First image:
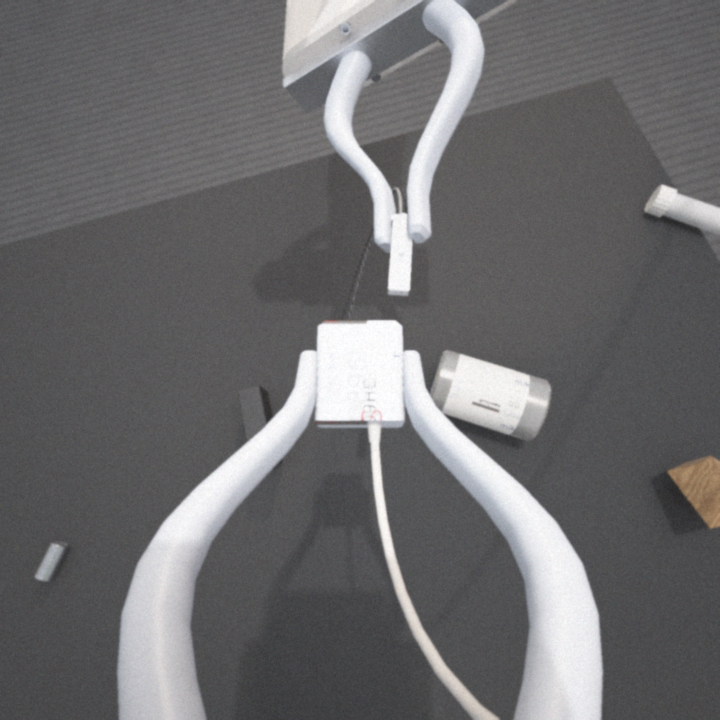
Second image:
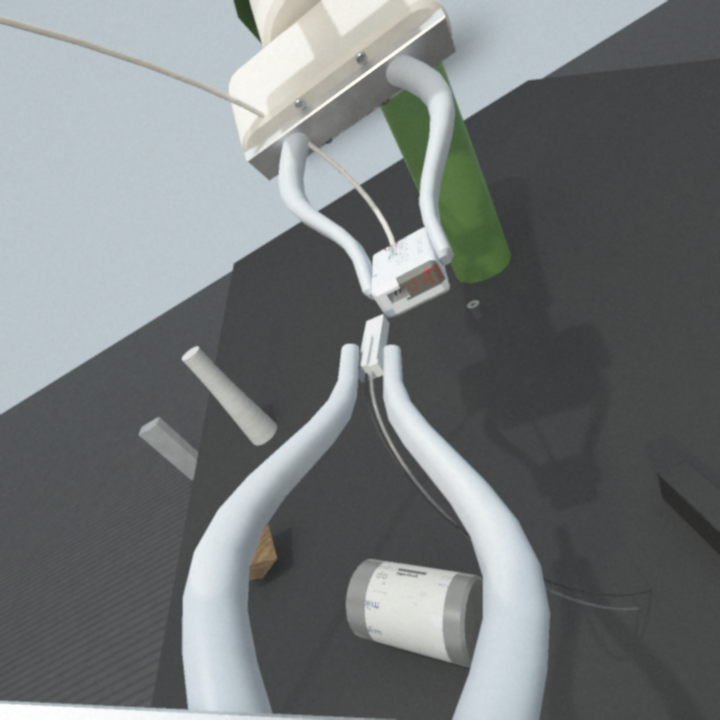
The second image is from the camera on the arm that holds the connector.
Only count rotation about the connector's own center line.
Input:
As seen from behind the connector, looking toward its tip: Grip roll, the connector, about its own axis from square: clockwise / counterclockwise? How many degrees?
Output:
Counterclockwise, 31°
